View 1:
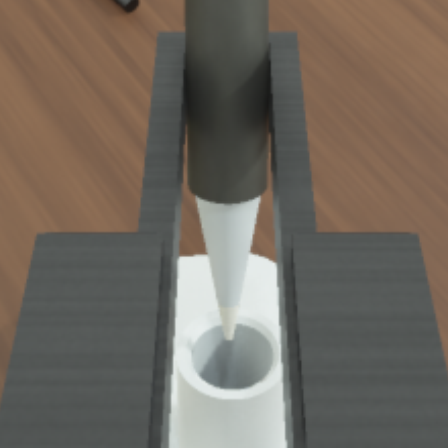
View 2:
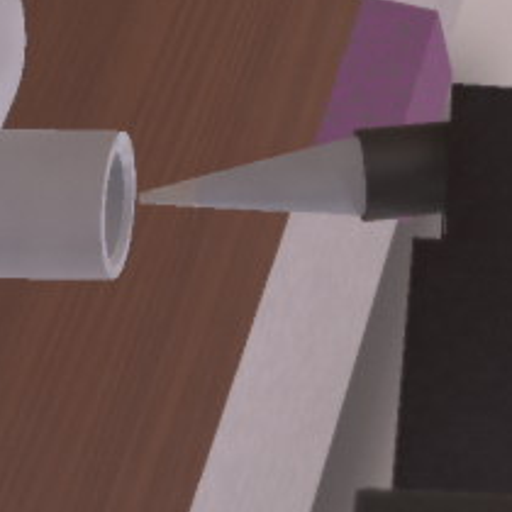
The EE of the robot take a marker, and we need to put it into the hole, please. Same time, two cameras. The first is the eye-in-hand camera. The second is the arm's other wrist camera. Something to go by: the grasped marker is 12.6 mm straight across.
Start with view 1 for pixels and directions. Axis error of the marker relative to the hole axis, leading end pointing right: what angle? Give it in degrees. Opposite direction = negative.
+0.3
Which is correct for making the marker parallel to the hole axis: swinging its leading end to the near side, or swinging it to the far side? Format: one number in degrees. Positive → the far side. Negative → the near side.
+10.4
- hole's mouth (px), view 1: [232, 351]
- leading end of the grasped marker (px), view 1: [228, 338]
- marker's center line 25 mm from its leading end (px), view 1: [228, 203]
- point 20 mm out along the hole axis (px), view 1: [232, 260]
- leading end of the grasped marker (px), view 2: [139, 198]
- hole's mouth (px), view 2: [119, 204]
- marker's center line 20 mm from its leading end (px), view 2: [296, 182]
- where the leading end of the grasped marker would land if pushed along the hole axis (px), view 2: [119, 197]
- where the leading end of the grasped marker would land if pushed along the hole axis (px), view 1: [228, 348]
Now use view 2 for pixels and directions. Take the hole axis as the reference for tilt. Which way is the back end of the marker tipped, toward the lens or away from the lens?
Away from the lens
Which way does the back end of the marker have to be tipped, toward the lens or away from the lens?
Toward the lens
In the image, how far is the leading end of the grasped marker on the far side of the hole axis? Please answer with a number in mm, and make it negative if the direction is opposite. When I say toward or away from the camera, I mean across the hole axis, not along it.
0.0
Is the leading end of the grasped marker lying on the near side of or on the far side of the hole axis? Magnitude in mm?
0.0 mm
